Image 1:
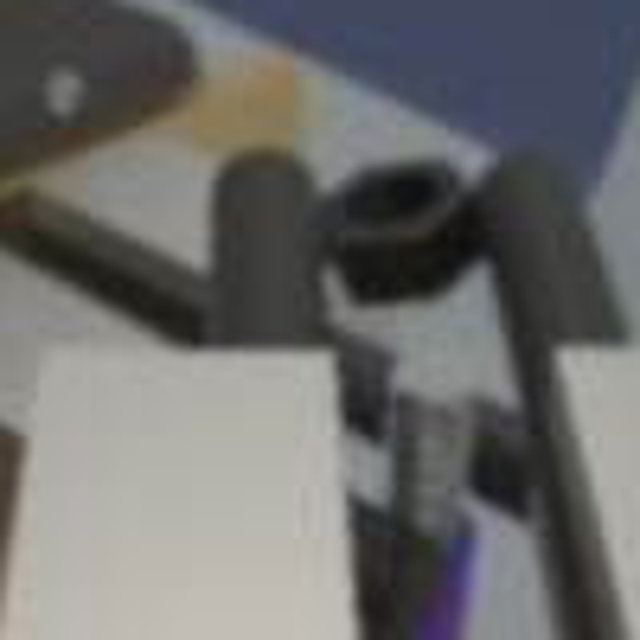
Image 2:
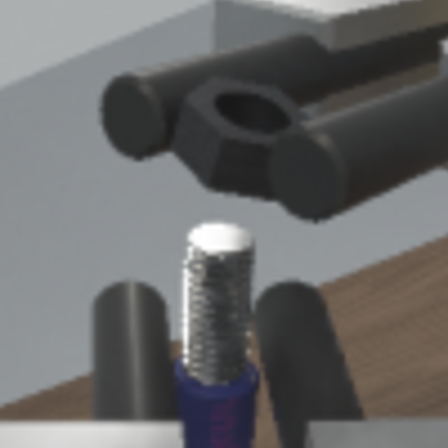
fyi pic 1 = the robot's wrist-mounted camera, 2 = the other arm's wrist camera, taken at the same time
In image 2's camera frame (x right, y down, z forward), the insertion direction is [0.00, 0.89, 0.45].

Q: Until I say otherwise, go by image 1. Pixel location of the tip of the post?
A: [435, 374]

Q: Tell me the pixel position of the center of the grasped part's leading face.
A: [409, 264]

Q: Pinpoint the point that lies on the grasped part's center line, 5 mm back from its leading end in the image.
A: [397, 216]

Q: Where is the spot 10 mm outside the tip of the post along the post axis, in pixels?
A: [443, 280]

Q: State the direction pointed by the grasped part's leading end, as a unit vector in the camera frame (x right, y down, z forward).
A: [0.28, 0.86, 0.43]

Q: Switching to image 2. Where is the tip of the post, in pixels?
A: [222, 238]

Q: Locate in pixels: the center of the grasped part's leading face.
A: [235, 164]

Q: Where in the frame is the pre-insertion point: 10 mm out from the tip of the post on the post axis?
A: [226, 156]

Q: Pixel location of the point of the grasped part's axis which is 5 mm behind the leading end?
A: [247, 125]

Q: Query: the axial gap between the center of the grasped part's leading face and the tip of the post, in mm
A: 10.4 mm

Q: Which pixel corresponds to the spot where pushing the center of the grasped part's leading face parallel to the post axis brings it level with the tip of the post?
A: [230, 250]

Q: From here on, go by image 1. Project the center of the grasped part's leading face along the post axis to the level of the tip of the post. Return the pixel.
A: [402, 362]

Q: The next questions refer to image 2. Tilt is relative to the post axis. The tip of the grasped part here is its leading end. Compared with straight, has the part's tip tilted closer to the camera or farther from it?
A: Farther from the camera.

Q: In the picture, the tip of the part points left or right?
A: left

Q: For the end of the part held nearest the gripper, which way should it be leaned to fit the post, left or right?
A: left

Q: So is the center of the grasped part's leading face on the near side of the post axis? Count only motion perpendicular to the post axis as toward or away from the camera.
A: Yes

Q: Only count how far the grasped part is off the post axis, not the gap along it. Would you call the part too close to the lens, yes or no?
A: Yes
